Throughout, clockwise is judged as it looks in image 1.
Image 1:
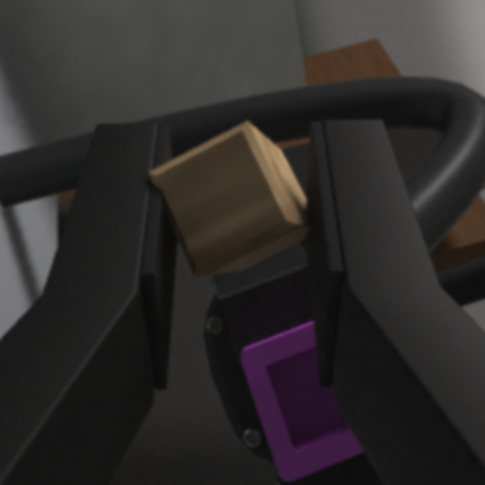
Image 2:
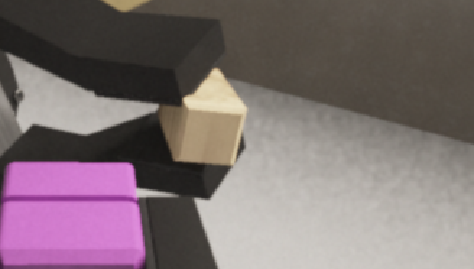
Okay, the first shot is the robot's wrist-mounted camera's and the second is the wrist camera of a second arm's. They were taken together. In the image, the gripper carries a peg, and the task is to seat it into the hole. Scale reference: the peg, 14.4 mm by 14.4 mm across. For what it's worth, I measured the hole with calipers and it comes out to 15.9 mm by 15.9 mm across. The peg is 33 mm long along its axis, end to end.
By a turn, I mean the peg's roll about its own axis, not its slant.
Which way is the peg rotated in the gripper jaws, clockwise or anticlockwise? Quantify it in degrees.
25.2° anticlockwise
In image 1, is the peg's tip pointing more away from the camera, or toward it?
Away
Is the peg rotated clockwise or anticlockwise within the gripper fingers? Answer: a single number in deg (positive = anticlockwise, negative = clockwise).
25.2
